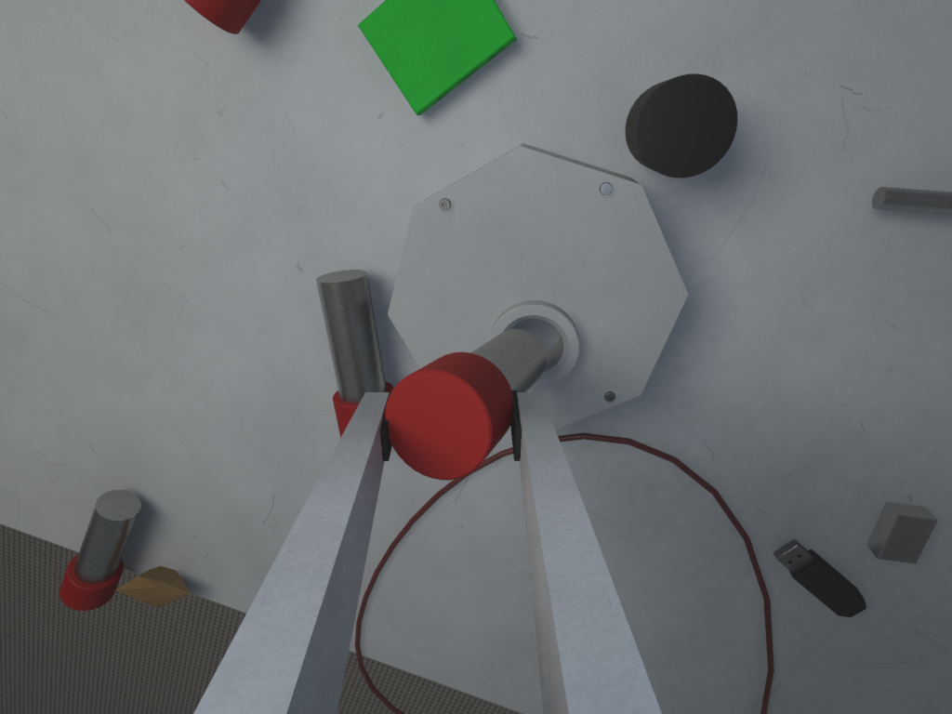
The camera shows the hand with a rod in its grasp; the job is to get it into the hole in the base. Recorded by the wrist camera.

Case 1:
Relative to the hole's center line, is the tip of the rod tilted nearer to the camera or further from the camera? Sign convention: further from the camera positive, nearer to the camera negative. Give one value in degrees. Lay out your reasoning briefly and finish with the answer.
Tip at (517, 357)
50 mm back along its center line: (469, 398)
If it were straight, that would be at (507, 430)
The difference has a component of 23.7 px nearer to the camera
At about 3.27 px/mm, that's 23.7 / 3.27 = 7.2 mm
Its rear end leans asin(7.2 / 50) = 8° that way, so its tip points further from the camera
So: 8
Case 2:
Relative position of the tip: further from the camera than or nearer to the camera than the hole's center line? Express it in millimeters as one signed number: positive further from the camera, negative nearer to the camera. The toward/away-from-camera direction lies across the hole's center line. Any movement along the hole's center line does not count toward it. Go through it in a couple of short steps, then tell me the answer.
Tip at (517, 357), hole at (533, 348)
Gap along the axis ≈ 13.4 mm
Pushed straight in, it lands at (519, 343)
Its miss has a component of 3.4 px nearer to the camera
Scale that way ≈ 2.49 px/mm
Offset = 3.4 / 2.49 = 1.4 mm
So: -1.4
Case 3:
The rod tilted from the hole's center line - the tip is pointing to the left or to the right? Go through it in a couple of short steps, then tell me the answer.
Tip at (517, 357)
50 mm back along its center line: (469, 398)
If it were straight, that would be at (507, 430)
The difference has a component of 41.4 px to the left
At about 3.72 px/mm, that's 41.4 / 3.72 = 11.1 mm
Its rear end leans asin(11.1 / 50) = 13° that way, so its tip points to the right
So: right
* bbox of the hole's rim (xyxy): [503, 320, 563, 375]
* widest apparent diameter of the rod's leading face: 58 px
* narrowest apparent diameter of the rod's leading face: 55 px
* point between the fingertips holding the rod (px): (453, 404)
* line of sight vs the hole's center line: 22°
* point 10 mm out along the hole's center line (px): (532, 359)
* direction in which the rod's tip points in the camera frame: [0.33, -0.21, 0.92]
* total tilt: 15°
